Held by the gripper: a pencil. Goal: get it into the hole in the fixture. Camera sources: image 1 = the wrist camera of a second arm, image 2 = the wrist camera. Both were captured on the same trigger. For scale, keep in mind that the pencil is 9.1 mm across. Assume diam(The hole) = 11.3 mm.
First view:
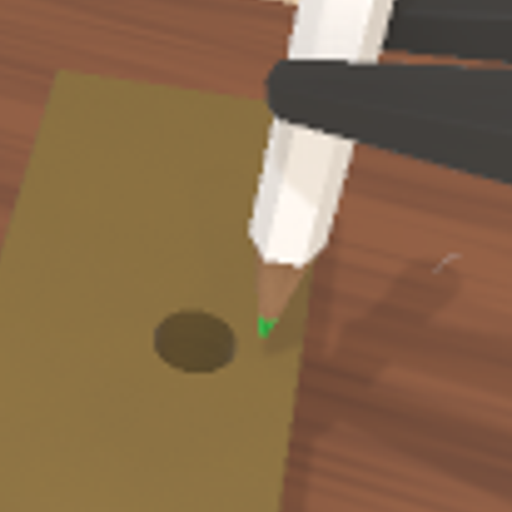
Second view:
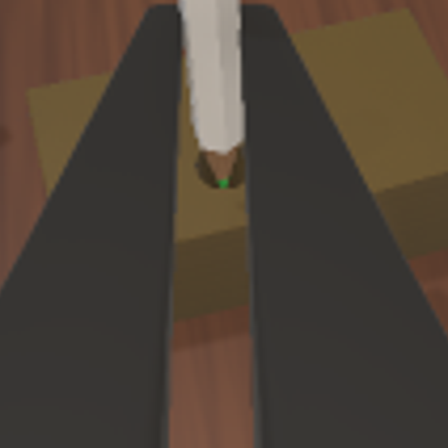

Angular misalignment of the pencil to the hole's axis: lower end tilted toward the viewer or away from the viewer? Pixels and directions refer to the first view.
away
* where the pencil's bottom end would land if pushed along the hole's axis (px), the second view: (223, 203)
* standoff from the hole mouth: 0.006 m
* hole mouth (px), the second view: (224, 165)
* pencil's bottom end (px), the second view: (223, 186)
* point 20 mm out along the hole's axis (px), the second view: (225, 106)
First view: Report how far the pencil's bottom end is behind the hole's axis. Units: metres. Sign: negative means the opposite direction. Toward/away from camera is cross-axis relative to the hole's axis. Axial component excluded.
-0.002
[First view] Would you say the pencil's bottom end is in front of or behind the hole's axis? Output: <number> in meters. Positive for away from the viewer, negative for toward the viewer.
-0.002
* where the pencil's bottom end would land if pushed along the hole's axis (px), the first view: (255, 366)
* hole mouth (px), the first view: (194, 341)
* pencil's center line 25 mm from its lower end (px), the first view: (296, 200)
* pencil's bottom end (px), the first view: (263, 335)
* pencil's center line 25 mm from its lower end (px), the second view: (217, 111)
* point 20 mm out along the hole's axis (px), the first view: (215, 235)
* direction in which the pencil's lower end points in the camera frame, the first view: [0.03, 0.57, 0.82]
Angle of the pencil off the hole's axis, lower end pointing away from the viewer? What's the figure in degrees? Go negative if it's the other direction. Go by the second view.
1
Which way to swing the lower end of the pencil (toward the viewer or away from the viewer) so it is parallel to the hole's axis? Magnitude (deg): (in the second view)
1° toward
